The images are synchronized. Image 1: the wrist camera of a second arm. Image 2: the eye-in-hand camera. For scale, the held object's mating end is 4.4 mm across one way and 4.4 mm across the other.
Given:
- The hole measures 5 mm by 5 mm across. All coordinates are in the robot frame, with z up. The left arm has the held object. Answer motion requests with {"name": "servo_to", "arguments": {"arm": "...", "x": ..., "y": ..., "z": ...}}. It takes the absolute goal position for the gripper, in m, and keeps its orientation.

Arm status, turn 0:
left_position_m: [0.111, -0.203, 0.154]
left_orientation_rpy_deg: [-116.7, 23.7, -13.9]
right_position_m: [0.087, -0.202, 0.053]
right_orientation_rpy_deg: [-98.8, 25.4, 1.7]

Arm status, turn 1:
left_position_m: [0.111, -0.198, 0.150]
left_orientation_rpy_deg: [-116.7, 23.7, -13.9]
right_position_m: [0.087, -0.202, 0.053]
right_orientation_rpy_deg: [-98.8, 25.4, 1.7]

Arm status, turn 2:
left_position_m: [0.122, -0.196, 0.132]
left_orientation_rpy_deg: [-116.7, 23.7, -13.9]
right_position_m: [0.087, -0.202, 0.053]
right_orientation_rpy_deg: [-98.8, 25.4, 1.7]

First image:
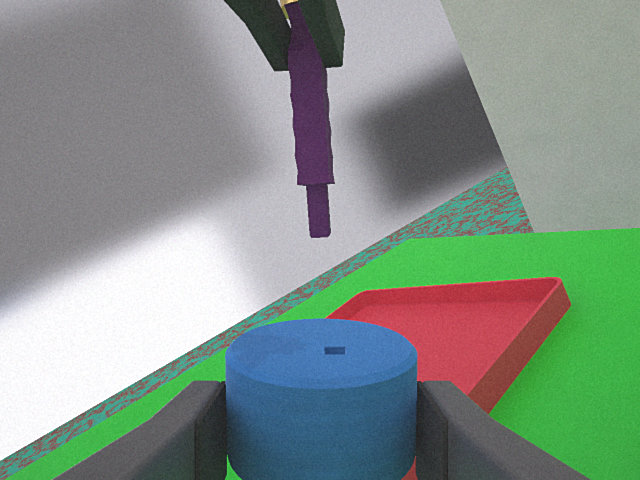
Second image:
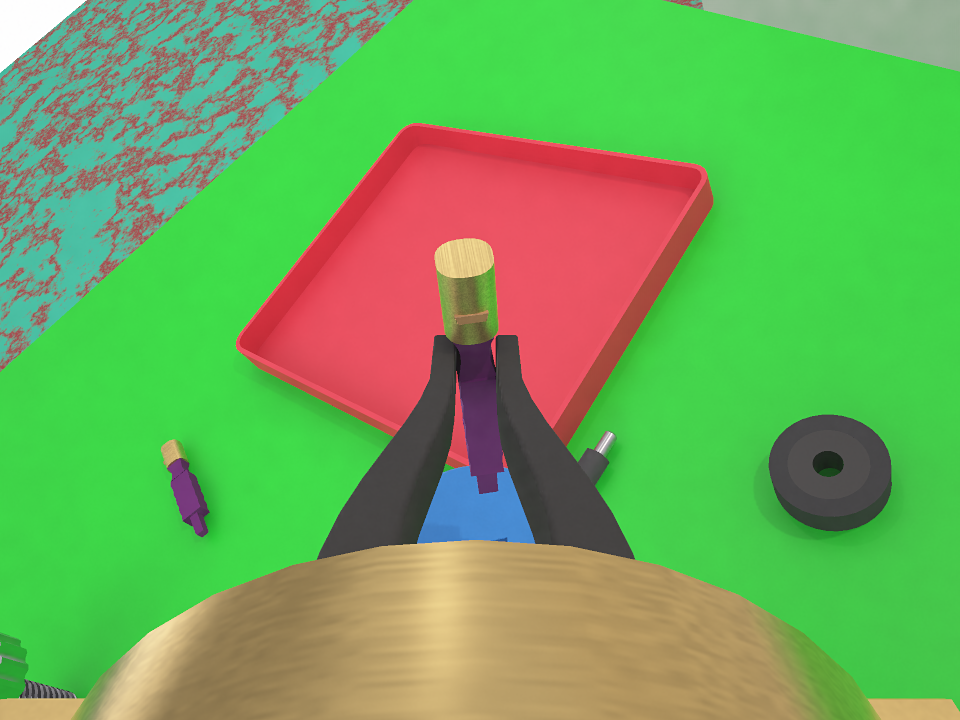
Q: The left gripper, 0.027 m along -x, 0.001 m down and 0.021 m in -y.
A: {"name": "servo_to", "arguments": {"arm": "left", "x": 0.095, "y": -0.217, "z": 0.131}}
